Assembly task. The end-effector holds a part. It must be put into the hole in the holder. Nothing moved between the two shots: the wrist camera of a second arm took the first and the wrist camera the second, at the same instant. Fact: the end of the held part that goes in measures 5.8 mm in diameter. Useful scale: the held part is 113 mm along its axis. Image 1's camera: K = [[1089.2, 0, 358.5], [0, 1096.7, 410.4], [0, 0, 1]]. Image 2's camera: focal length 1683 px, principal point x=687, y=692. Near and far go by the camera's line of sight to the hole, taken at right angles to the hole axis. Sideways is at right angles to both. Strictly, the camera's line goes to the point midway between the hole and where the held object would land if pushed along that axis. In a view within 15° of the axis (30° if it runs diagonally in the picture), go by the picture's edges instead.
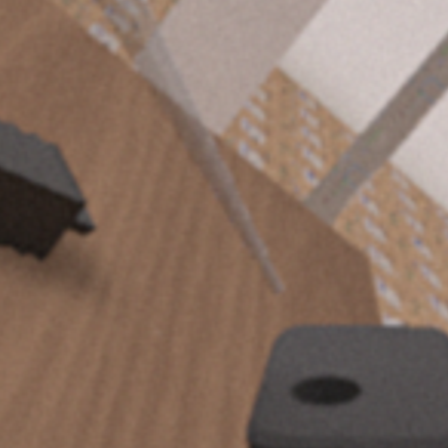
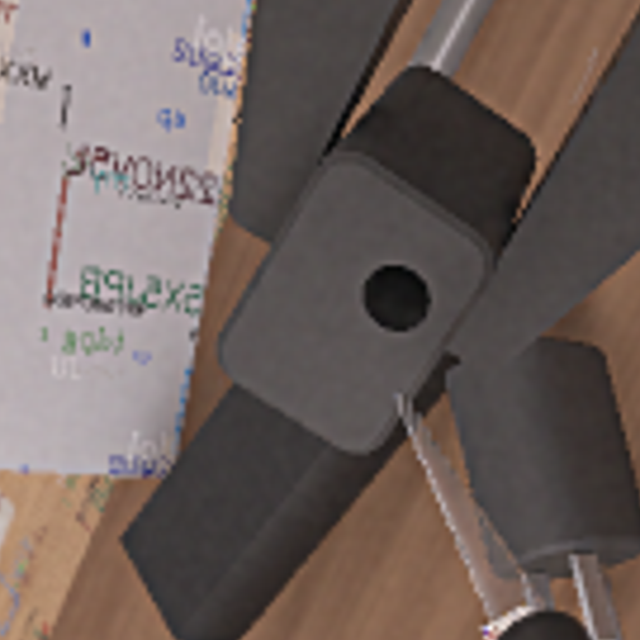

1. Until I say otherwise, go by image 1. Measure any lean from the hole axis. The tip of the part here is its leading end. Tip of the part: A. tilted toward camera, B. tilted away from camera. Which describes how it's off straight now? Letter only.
B
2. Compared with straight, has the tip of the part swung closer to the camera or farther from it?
farther
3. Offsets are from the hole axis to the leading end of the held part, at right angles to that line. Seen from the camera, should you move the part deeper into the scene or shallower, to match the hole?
Shallower
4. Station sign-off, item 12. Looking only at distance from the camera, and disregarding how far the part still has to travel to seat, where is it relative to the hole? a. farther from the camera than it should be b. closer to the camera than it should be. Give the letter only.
a
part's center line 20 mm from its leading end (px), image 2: x=446, y=483
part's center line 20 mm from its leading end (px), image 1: x=191, y=128
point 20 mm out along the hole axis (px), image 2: x=364, y=356
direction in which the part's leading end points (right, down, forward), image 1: [0.41, 0.78, 0.48]
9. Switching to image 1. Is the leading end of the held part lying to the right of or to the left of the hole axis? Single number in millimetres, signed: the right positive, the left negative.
-4.9
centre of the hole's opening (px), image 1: x=326, y=390
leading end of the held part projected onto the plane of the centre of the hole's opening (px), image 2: x=411, y=366
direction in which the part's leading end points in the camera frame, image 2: [-0.38, -0.59, 0.71]
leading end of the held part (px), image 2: x=398, y=394
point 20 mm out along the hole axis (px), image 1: x=323, y=210
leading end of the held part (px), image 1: x=279, y=291
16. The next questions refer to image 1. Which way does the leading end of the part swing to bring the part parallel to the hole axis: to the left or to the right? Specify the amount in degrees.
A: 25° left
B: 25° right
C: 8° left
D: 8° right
A
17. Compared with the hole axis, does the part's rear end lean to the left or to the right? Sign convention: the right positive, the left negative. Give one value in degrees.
-25
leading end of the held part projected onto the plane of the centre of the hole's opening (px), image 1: x=281, y=367
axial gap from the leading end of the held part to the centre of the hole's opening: 9.1 mm
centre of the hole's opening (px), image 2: x=396, y=298
